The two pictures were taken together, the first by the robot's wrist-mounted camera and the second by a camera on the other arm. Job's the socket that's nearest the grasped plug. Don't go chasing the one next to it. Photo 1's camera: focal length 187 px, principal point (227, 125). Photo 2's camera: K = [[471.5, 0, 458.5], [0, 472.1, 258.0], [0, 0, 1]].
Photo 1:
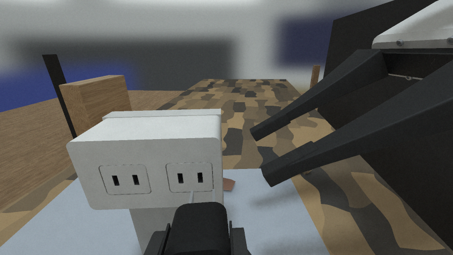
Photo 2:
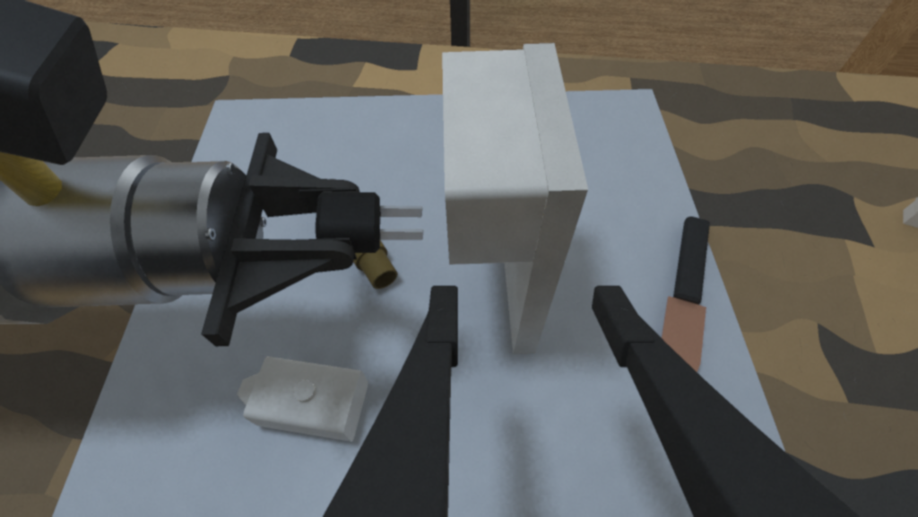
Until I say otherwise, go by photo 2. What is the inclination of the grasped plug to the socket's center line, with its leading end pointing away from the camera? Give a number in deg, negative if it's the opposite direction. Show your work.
Leading end at (422, 223)
30 mm back along its center line: (353, 222)
If it were straight, that would be at (355, 225)
The difference has a component of 2.0 px toward the camera
At about 0.49 px/mm, that's 2.0 / 0.49 = 4.1 mm
Its tail end leans asin(4.1 / 30) = 8° that way, so its leading end points away from the camera
Final answer: 8
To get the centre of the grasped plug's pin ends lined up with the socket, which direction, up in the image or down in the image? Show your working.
Leading end at (422, 223), socket at (446, 201)
Gap along the axis ≈ 11.0 mm
Pushed straight in, it lands at (447, 222)
Its miss has a component of 20.7 px down in the image
Scale that way ≈ 2.25 px/mm
Offset = 20.7 / 2.25 = 9.2 mm
Final answer: Up
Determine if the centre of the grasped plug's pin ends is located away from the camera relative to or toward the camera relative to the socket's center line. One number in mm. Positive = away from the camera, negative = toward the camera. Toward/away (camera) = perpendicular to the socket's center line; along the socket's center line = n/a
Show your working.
Photo 2: leading end at (422, 223), socket at (446, 201)
Photo 1: leading end at (203, 193), socket at (190, 178)
Let g be the gap along the axis, d the offset away from photo 2's camera, and s the offset downward in photo 2
s ≈ 9.2 mm
In photo 2 it looks 11.1 mm out along the axis: 1.0 g - 0.02 d = 11.1
In photo 1 it looks 7.6 mm out along the axis: 0.63 g + 0.72 d + 0.3 s = 7.6
Solving: g = 11.0 mm, d = -2.9 mm
Final answer: -2.9
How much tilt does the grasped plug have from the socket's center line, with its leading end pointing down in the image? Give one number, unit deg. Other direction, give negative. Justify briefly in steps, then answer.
Leading end at (422, 223)
30 mm back along its center line: (353, 222)
If it were straight, that would be at (355, 225)
The difference has a component of 3.1 px up in the image
At about 2.28 px/mm, that's 3.1 / 2.28 = 1.4 mm
Its tail end leans asin(1.4 / 30) = 3° that way, so its leading end points down in the image
Final answer: 3
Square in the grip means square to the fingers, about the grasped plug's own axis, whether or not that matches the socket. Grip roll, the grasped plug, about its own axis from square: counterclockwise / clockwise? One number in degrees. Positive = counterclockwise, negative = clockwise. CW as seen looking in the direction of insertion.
0
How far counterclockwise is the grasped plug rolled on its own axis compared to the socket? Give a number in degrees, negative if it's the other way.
0
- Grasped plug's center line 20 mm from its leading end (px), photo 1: (201, 218)
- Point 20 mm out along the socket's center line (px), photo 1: (184, 201)
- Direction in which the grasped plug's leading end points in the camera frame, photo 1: [-0.08, -0.26, 0.96]
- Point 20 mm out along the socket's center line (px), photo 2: (402, 203)
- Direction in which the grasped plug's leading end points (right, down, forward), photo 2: [0.99, 0.00, 0.14]
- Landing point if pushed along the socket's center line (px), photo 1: (204, 181)
